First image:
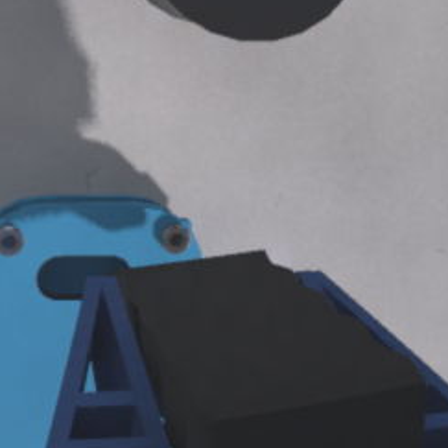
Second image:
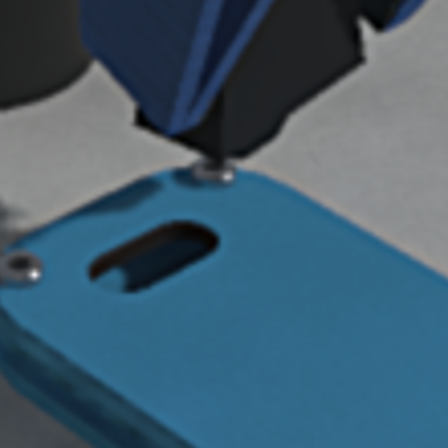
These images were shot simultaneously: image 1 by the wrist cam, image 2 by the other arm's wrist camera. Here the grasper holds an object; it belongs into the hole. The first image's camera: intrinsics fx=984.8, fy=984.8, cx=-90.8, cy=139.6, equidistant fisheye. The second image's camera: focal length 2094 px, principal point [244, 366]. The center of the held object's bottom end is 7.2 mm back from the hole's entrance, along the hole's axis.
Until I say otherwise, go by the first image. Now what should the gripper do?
Swing the object's tail end 2° to the right, pivoting on its leading end. Turn it 7° clockwise, as seen from its tail end. Shift the object 14.0 mm to the left. Then guide it straight in.
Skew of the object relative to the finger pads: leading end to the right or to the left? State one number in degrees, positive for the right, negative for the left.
2
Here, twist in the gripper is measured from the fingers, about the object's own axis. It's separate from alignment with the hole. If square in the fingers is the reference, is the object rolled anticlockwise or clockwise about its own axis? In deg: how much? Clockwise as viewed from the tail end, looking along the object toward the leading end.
7° anticlockwise
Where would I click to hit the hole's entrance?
[84, 278]
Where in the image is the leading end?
[181, 285]
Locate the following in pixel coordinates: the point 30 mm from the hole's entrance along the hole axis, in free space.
[123, 341]
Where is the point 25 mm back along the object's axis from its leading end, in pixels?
[224, 334]
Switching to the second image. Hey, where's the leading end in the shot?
[251, 143]
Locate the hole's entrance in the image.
[154, 255]
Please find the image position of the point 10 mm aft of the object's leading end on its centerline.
[252, 58]
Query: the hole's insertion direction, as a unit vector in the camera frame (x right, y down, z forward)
[-0.05, 0.78, 0.62]
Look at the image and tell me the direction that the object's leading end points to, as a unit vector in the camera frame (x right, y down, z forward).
[0.00, 0.78, 0.63]
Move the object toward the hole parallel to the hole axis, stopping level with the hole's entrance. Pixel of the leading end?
[248, 202]
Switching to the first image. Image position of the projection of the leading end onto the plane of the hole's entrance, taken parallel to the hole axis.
[169, 272]
